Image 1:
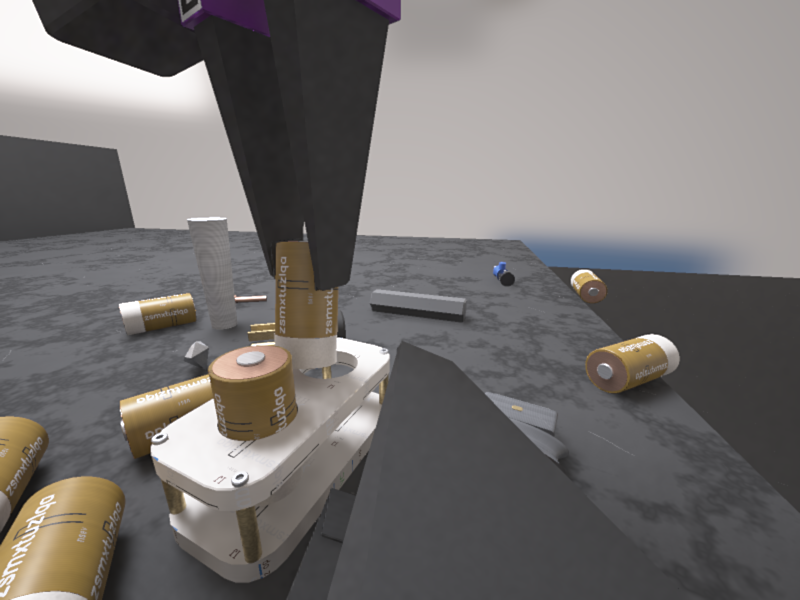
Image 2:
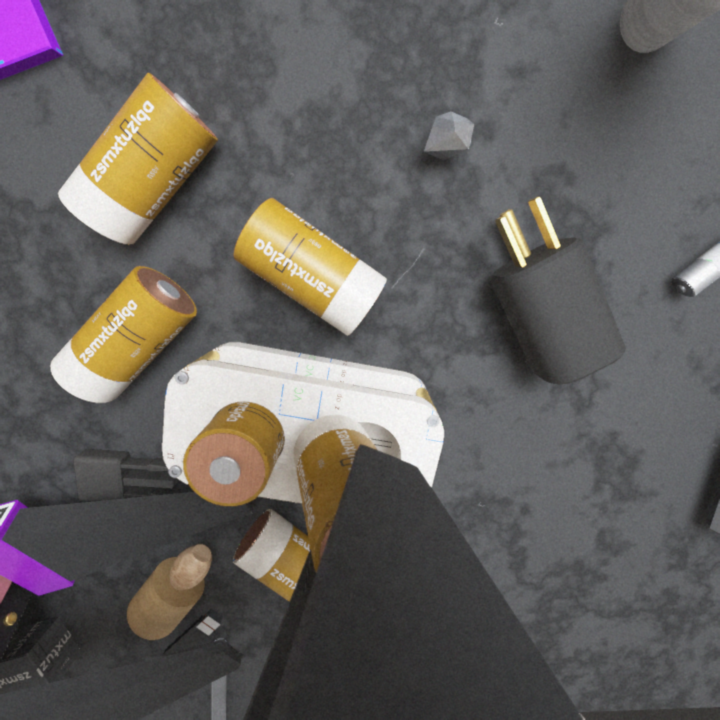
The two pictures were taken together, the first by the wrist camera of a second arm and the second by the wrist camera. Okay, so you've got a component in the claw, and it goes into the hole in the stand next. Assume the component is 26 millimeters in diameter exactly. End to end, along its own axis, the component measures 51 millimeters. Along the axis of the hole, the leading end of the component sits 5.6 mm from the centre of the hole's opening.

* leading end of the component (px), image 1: [305, 362]
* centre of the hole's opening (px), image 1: [329, 363]
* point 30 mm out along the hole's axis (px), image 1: [325, 301]
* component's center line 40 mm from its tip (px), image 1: [308, 269]
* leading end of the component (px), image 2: [332, 450]
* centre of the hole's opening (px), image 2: [363, 456]
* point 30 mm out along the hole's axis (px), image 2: [363, 509]
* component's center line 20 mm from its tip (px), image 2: [344, 480]
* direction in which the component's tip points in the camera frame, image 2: [-0.26, -0.22, 0.94]
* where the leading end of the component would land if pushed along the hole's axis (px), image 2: [333, 442]
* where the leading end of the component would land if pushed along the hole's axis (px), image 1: [306, 373]
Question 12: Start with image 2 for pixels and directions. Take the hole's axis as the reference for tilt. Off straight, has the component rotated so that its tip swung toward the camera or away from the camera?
Away from the camera
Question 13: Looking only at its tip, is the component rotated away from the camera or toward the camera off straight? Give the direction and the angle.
Away from the camera, 3.2°
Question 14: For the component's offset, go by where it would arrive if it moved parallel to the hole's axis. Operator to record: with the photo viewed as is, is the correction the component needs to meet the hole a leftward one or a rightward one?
Rightward
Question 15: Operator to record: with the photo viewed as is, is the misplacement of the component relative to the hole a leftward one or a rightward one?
Leftward
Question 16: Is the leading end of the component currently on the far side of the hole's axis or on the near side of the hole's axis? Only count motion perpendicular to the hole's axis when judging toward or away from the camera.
near side
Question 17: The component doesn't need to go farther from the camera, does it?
Yes, it does.
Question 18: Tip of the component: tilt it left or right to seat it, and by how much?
Right by 14.6°
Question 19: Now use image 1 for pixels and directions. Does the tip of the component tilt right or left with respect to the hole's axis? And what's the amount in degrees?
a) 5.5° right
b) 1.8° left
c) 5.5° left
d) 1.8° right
c
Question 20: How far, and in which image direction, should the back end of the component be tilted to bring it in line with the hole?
5.5° to the left
